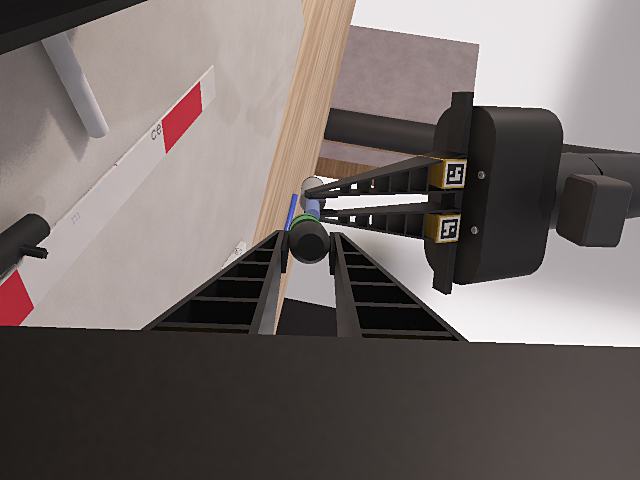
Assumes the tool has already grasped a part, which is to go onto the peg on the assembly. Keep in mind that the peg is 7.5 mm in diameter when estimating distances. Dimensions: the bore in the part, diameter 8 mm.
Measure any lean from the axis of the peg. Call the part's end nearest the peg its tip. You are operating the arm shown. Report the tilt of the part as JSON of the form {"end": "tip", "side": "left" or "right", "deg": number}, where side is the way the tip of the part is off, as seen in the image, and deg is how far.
{"end": "tip", "side": "left", "deg": 2}
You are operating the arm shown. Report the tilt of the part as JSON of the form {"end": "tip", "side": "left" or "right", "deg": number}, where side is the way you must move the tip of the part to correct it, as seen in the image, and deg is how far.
{"end": "tip", "side": "right", "deg": 2}
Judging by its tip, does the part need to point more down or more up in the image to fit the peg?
up
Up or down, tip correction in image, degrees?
Up 11°
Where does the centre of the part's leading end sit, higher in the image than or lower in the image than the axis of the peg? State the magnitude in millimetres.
Higher, 0.6 mm
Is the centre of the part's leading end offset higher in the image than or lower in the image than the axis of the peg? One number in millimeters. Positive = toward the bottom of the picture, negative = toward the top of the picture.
-0.6
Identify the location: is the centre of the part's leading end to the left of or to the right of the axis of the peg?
Left
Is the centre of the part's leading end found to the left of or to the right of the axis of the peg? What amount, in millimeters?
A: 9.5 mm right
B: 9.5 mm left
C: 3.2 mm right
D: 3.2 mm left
D
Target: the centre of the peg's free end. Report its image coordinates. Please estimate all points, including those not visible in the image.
[312, 216]
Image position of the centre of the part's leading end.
[305, 228]
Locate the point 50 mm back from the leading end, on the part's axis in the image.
[307, 237]
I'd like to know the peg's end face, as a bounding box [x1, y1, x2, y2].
[305, 208, 319, 223]
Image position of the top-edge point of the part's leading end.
[304, 213]
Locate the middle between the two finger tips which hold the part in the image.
[309, 241]
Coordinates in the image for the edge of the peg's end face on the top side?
[312, 208]
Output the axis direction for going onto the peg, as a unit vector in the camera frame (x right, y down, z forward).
[-0.01, -0.27, 0.96]
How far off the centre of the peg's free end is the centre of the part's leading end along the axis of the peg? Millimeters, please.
Unclear from nearly end-on: probably 19 to 45 mm. A side view would help.
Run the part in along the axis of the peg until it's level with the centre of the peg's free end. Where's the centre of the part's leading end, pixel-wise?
[306, 215]
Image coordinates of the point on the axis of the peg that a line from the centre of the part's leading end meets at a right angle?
[312, 230]
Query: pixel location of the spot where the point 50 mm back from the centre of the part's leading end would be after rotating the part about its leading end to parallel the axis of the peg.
[302, 263]
